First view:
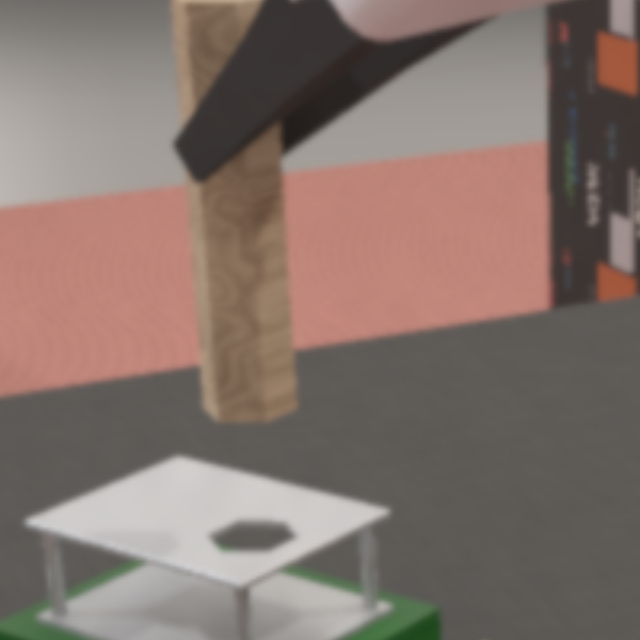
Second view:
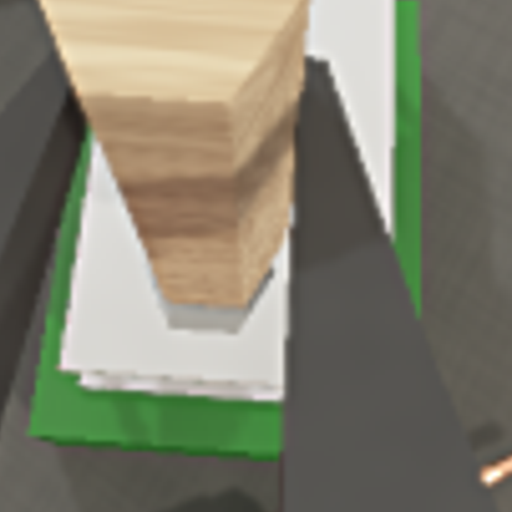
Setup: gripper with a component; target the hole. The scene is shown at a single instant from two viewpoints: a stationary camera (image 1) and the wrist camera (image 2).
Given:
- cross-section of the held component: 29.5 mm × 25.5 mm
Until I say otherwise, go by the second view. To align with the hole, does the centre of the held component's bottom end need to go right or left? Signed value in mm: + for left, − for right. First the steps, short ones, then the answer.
Lower end at (211, 233), hole at (209, 267)
Gap along the axis ≈ 42.4 mm
Pushed straight in, it lands at (217, 273)
Its miss has a component of 8.5 px right
Scale that way ≈ 4.41 px/mm
Offset = 8.5 / 4.41 = 1.9 mm
=> 1.9
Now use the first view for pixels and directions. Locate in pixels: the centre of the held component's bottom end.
(250, 408)
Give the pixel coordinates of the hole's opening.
(252, 535)
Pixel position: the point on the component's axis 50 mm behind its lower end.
(239, 251)
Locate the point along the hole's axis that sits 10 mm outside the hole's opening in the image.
(250, 506)
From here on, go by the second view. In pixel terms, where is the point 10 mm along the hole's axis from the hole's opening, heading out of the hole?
(207, 259)
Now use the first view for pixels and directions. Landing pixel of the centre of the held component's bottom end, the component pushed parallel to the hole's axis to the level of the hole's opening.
(259, 534)
